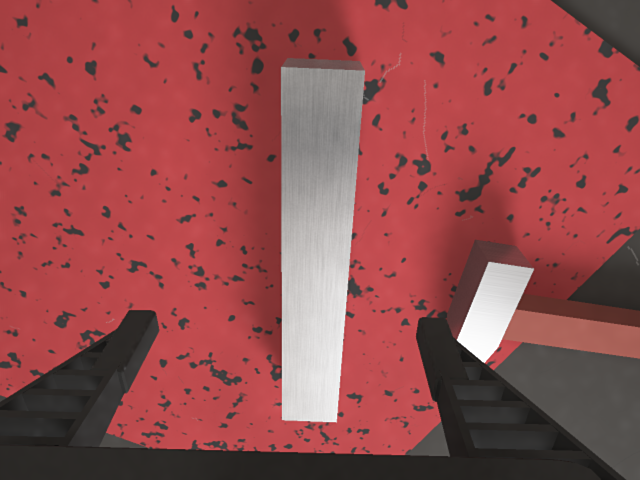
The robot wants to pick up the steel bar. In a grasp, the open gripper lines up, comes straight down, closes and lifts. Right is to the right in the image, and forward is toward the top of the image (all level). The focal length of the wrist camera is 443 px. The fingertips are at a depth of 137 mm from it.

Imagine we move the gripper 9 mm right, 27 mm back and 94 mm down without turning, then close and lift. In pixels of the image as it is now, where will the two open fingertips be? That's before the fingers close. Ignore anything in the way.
(243, 248) and (396, 252)

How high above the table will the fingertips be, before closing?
5 mm

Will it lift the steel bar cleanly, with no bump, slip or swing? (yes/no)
yes

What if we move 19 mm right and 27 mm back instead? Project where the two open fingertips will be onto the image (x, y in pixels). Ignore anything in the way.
(228, 385) and (464, 392)

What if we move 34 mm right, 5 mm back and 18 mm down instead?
(274, 299) and (503, 305)
